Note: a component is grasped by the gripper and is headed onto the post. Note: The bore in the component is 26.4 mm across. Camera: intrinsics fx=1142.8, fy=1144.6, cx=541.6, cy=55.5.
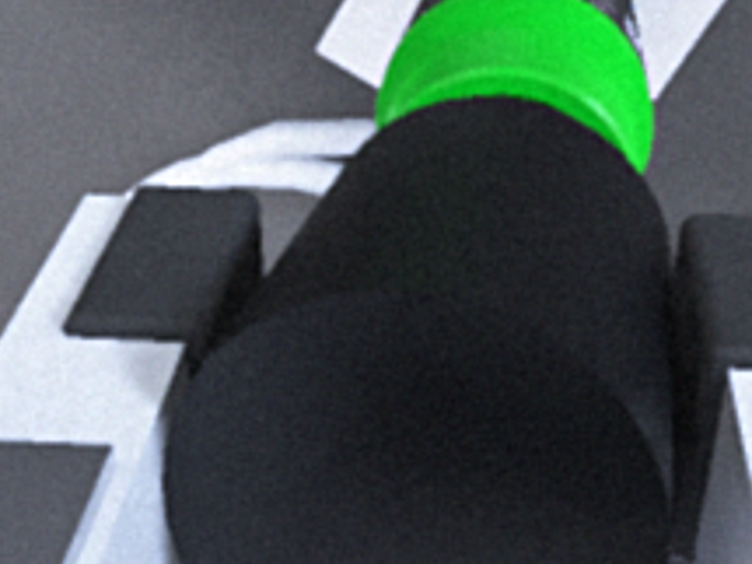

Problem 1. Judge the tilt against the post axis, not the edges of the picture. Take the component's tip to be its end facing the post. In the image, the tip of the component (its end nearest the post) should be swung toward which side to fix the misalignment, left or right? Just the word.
left
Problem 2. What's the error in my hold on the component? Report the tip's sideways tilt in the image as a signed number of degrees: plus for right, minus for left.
5°
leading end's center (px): [494, 262]
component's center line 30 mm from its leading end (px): [416, 504]
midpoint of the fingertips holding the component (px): [467, 303]
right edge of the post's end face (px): [634, 219]
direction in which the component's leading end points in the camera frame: [0.11, -0.30, 0.95]
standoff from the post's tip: 12 mm
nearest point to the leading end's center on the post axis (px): [494, 262]
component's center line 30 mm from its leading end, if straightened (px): [459, 506]
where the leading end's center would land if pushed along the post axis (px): [502, 200]
